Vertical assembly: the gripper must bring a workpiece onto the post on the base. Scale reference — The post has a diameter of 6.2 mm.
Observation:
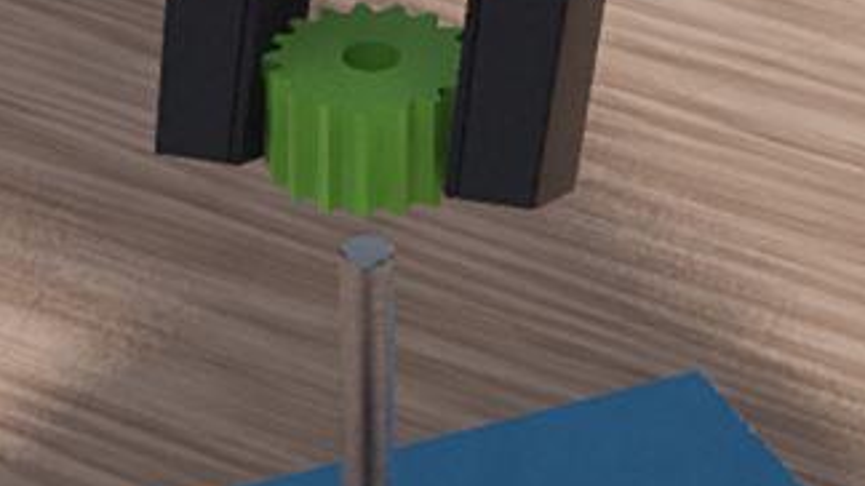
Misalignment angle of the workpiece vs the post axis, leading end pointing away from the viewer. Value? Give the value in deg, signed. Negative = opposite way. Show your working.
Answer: If it were straight, the workpiece would be seen about 58° from end-on
It's seen about 58° from end-on
Its rear end leans 58 - 58 = 0°
Final answer: 0

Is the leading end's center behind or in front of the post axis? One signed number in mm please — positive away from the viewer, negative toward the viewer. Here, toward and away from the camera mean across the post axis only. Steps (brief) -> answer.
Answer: Leading end at (371, 160), post at (367, 248)
Gap along the axis ≈ 10.8 mm
Pushed straight on, it lands at (370, 242)
Its miss has a component of 6.2 px away from the viewer
Scale that way ≈ 4.86 px/mm
Offset = 6.2 / 4.86 = 1.3 mm
Final answer: 1.3
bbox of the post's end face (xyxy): [340, 233, 395, 263]
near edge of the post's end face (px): (367, 263)
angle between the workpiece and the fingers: 26°
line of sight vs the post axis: 57°
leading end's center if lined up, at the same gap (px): (367, 166)
